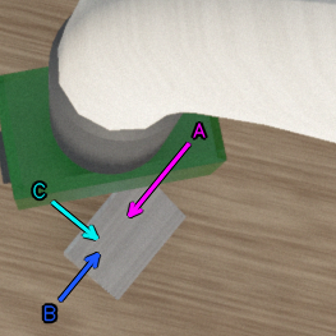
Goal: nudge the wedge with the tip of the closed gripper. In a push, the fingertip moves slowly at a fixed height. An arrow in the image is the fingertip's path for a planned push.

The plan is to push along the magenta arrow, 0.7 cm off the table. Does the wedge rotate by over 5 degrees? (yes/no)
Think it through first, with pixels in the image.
The push goes from (188, 144) to (130, 215).
In the image, it goes mostly down.
The center of mass is at (118, 228).
The push's line passes through the center of mass.
Pushing down, through the center of mass, slides it with almost no turn.
Answer: no
